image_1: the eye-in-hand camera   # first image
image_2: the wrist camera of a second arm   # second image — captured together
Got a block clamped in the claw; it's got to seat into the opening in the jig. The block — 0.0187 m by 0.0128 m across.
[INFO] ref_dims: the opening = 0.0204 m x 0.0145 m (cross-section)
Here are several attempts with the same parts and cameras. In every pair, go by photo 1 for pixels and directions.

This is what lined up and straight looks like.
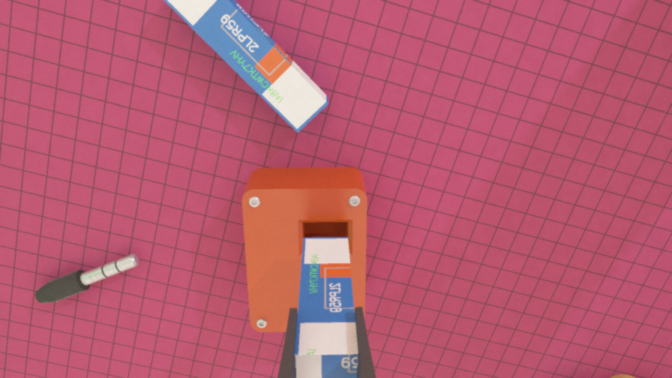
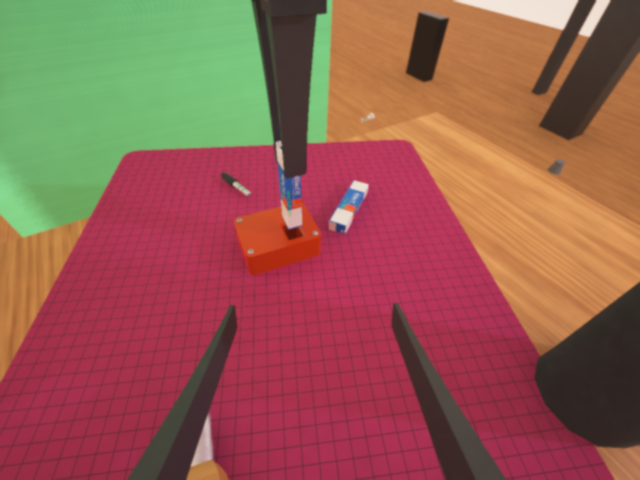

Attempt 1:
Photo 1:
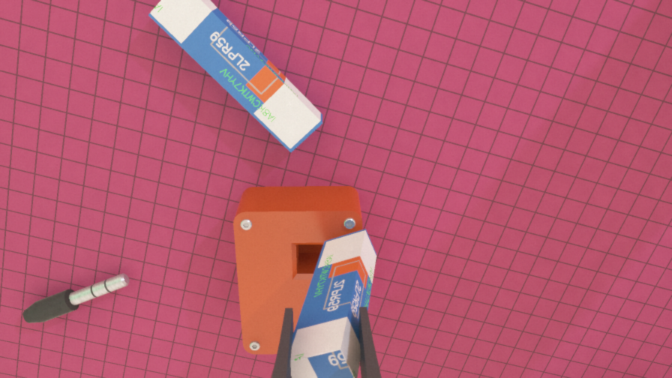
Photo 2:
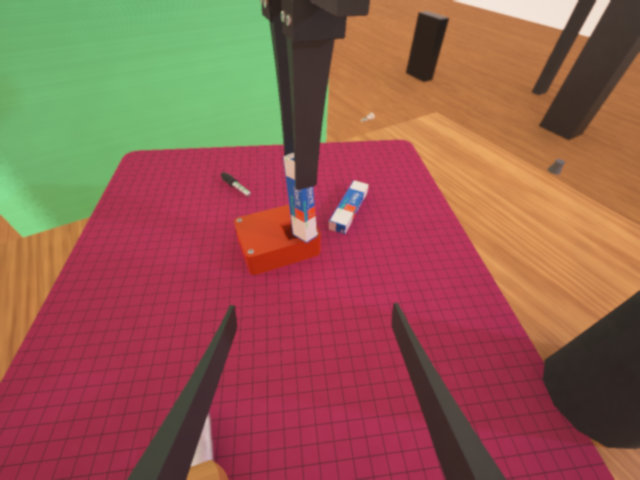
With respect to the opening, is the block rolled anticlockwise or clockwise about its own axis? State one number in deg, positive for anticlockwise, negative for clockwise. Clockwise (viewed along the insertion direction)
22
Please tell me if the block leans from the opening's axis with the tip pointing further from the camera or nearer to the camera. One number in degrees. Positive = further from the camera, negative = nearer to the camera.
0
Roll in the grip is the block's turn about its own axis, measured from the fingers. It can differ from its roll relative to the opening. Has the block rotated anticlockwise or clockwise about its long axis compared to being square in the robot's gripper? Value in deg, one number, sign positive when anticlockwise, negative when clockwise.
22
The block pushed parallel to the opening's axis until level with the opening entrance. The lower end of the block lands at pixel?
x=350, y=245
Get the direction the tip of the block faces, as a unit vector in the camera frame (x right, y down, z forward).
[0.14, -0.40, 0.91]

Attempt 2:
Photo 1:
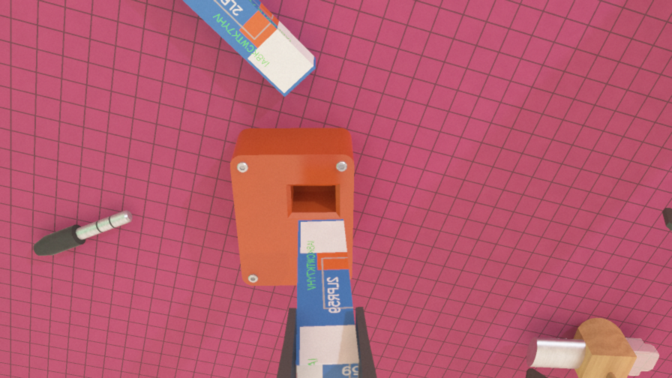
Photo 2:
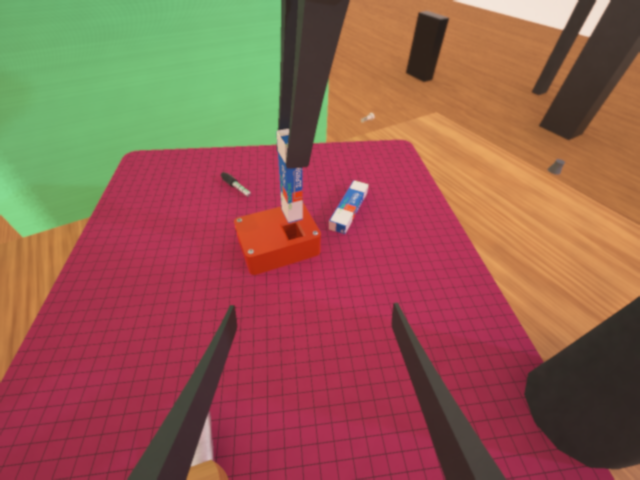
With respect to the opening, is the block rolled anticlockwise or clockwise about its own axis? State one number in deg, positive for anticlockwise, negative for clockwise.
0
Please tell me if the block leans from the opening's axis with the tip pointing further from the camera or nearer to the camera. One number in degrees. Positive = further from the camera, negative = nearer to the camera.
0
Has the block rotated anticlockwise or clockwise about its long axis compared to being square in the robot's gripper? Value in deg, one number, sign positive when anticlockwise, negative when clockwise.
0
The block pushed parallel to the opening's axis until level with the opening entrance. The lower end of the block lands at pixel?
x=321, y=202
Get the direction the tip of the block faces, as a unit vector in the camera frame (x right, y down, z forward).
[-0.05, -0.51, 0.86]

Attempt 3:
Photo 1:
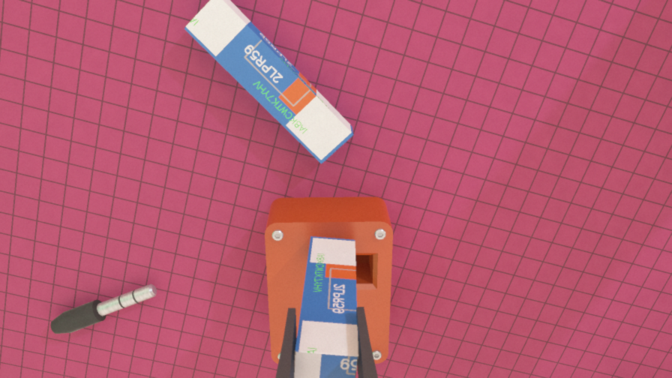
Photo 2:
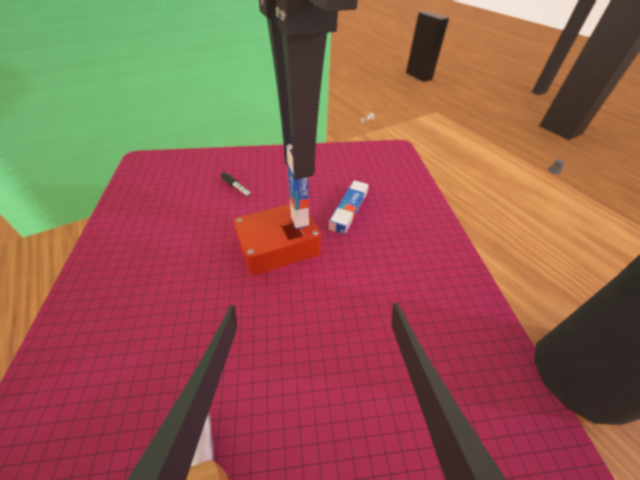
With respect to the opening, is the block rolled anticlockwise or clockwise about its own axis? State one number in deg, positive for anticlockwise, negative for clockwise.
-5
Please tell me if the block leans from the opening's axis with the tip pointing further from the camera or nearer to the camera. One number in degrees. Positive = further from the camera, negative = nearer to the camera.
1
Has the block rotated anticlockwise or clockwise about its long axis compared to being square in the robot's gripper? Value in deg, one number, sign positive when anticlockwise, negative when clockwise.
-5
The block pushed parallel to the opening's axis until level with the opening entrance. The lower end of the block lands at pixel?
x=331, y=250
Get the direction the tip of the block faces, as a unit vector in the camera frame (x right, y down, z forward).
[0.02, -0.37, 0.93]

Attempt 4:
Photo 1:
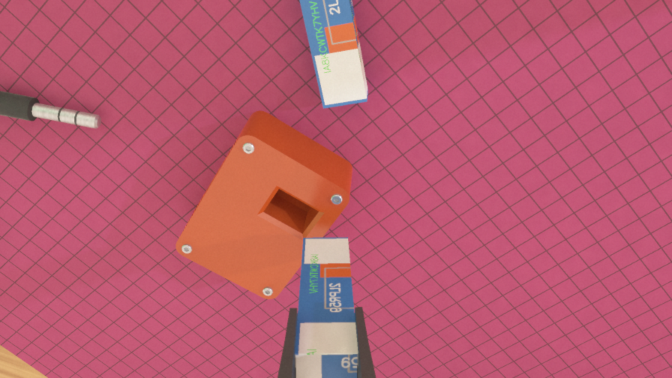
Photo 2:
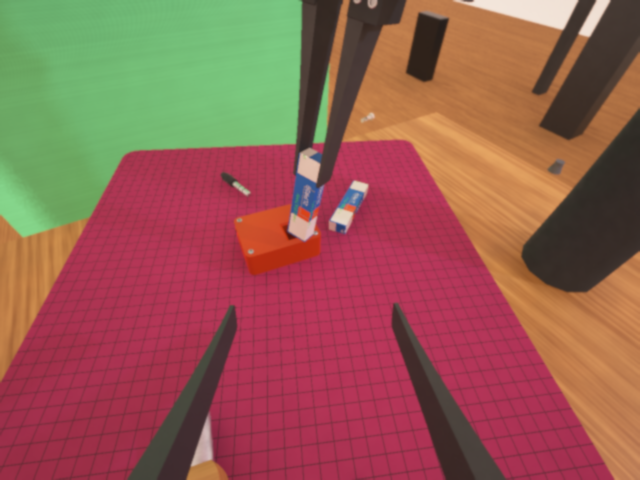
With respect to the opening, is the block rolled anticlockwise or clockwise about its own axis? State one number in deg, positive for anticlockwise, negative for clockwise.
32
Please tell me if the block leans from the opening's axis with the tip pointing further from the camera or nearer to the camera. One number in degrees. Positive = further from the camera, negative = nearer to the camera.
9
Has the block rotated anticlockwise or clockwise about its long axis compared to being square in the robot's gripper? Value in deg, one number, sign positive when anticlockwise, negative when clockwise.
0
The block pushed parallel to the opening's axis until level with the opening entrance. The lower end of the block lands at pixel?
x=328, y=233
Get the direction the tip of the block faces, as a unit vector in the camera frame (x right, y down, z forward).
[-0.02, -0.37, 0.93]

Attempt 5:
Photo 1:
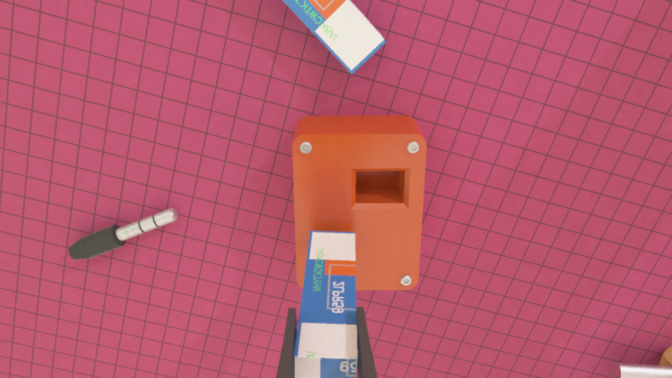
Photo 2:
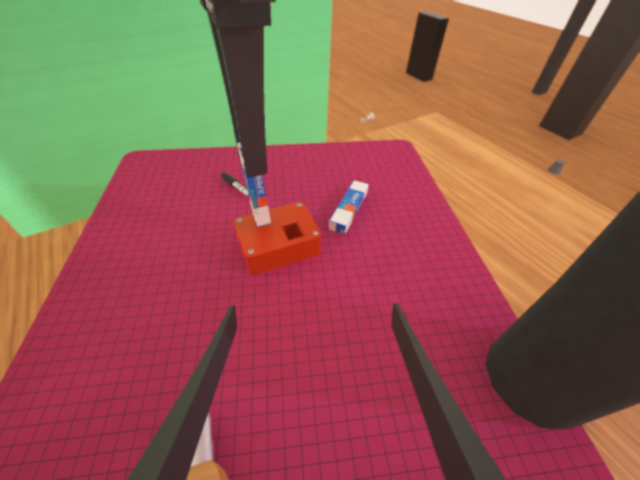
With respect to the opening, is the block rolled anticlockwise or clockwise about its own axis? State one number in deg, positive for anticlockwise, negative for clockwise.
-2
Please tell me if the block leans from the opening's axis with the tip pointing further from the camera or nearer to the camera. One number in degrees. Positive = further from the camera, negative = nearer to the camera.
-2
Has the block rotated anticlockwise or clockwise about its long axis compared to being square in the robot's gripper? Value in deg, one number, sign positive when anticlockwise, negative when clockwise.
-2
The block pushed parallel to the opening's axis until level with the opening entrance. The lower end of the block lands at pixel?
x=332, y=239
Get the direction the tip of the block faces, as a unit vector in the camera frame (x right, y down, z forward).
[0.02, -0.42, 0.91]
